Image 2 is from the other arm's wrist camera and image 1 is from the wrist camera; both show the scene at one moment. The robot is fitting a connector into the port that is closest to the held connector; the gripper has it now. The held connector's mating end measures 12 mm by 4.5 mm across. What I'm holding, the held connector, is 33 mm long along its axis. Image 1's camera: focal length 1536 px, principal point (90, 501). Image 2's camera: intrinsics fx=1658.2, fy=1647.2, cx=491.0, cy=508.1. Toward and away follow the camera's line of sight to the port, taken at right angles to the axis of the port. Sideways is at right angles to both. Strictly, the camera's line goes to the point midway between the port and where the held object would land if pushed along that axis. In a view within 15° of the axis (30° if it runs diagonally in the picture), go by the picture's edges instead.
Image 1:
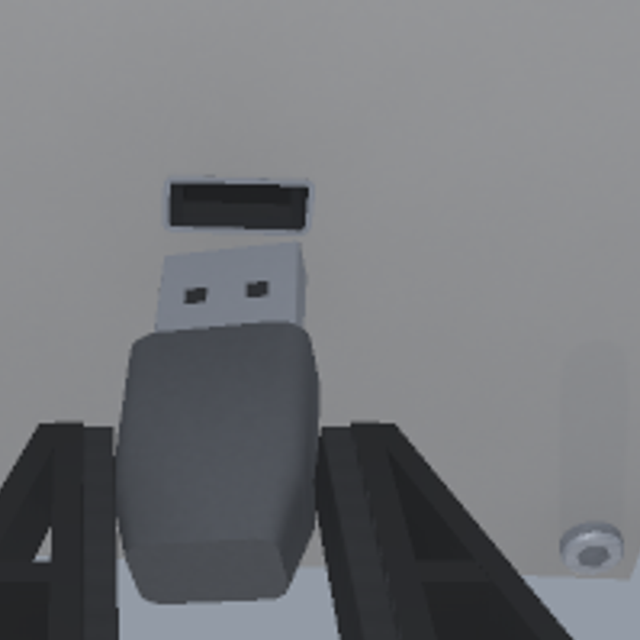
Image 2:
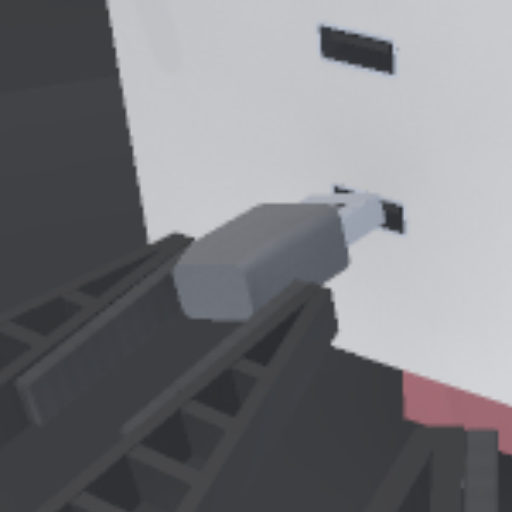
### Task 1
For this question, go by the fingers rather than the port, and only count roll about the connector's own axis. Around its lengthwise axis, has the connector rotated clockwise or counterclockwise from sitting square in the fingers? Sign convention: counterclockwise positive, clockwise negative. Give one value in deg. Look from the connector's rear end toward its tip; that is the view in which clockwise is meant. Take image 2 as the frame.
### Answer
14.8
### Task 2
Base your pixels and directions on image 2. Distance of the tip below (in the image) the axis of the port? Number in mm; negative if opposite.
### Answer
-2
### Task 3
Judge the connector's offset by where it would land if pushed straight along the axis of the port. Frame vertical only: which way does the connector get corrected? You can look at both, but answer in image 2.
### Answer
Toward the bottom
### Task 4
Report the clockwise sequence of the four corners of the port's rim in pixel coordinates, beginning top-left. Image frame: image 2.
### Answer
(333, 186), (402, 205), (404, 234), (336, 214)
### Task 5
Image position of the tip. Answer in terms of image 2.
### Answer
(348, 208)
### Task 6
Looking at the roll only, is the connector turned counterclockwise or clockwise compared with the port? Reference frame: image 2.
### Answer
counterclockwise
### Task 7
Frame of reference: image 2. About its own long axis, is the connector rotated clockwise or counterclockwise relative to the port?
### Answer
counterclockwise
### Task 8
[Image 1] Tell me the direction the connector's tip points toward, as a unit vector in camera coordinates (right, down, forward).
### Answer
[0.12, -0.78, 0.61]
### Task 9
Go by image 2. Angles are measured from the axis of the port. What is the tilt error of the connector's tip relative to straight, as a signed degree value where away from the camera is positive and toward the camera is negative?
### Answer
+7.7°
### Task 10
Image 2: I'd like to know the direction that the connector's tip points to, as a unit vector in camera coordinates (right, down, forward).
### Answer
[0.46, -0.46, 0.76]
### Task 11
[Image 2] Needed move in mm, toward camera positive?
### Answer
-2 mm
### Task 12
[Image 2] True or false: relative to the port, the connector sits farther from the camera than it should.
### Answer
False
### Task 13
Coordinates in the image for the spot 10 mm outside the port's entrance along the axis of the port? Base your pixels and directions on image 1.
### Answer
(239, 273)
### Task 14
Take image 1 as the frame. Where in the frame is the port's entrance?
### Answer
(237, 206)
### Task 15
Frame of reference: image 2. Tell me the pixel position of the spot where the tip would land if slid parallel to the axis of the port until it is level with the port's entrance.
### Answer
(368, 193)
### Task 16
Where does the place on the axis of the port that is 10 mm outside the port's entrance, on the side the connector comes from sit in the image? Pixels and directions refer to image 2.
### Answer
(329, 240)
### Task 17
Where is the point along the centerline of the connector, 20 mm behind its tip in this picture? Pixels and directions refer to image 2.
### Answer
(269, 256)
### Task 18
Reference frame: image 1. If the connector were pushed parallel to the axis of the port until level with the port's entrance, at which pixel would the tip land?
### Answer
(235, 232)
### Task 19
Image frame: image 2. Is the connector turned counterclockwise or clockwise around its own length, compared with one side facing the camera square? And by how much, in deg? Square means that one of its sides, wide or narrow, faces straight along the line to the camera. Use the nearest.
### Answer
24.4° clockwise
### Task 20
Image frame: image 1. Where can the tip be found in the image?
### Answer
(235, 265)
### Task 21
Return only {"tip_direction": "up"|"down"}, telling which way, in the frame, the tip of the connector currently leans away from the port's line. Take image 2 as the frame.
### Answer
{"tip_direction": "down"}
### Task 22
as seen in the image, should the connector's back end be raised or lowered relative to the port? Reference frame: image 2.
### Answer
it should be lowered.
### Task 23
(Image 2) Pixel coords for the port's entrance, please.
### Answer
(369, 210)
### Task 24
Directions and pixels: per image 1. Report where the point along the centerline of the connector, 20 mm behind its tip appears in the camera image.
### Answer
(219, 439)
